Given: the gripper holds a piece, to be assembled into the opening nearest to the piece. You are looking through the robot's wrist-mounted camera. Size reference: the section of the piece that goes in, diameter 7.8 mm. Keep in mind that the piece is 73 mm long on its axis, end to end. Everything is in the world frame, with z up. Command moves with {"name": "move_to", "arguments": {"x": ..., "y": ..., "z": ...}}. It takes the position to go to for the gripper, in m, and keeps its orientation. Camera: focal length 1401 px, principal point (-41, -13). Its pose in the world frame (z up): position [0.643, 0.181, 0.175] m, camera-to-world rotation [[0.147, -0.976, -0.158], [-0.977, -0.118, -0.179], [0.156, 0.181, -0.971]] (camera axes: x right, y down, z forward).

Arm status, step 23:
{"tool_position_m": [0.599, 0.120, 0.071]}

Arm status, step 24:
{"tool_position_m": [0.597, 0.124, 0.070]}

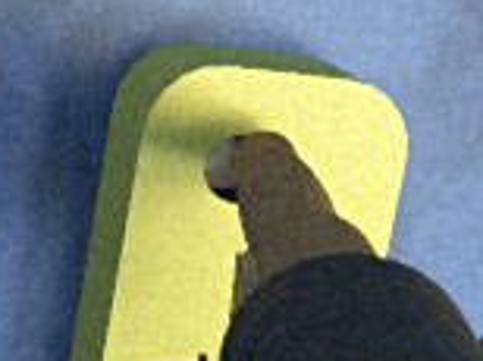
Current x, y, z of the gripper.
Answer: [0.597, 0.124, 0.070]
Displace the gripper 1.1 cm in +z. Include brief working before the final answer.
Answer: Now at [0.597, 0.124, 0.070]
Move by [0.000, 0.000, 0.011]
x: 0.597 + 0.000 = 0.597
y: 0.124 + 0.000 = 0.124
z: 0.070 + 0.011 = 0.081
Answer: {"name": "move_to", "arguments": {"x": 0.597, "y": 0.124, "z": 0.081}}
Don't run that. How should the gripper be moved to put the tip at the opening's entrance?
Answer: {"name": "move_to", "arguments": {"x": 0.594, "y": 0.126, "z": 0.067}}
